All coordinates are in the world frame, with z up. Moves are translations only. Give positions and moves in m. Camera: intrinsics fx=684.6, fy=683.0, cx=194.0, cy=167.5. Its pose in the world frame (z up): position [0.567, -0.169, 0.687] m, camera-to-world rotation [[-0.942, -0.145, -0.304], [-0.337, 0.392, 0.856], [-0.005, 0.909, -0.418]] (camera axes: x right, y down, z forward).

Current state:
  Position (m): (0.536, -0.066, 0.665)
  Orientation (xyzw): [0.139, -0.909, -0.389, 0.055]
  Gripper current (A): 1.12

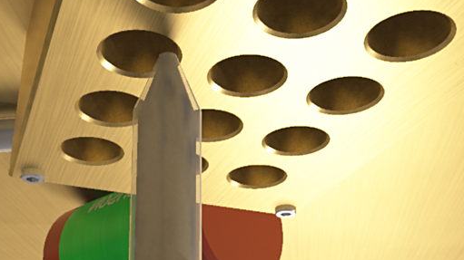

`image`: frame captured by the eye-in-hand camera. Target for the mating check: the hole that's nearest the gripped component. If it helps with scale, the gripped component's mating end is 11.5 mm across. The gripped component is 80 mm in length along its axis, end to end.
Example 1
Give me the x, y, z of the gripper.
(0.536, -0.066, 0.665)
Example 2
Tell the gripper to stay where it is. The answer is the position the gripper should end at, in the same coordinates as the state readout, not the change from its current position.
(0.536, -0.066, 0.665)
